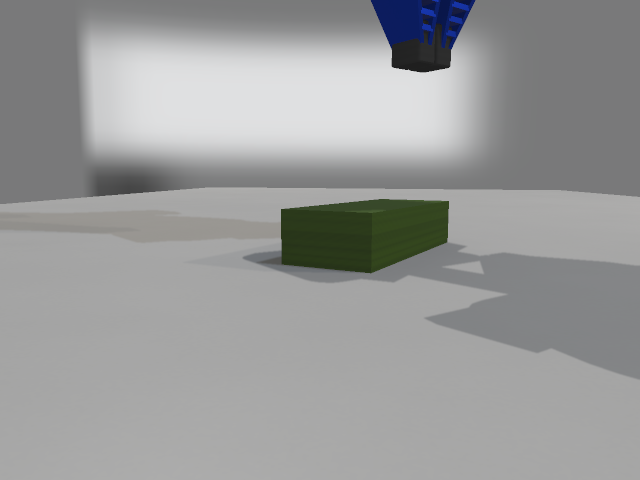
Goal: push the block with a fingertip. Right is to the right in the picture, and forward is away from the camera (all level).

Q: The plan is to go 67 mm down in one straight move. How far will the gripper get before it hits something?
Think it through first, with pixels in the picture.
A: Path of the gripper's tip: (421, 67) to (416, 247)
Height above the table: 63 mm to -3 mm
After 49 mm, a finger hits the block at (390, 199).
Answer: About 49 mm
